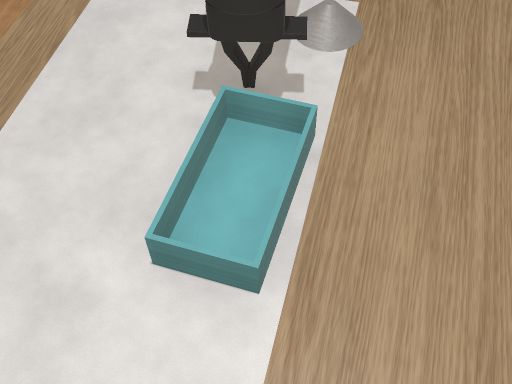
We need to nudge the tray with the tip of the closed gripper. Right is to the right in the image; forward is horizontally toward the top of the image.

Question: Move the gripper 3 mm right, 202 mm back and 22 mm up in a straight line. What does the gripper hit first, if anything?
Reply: The tray
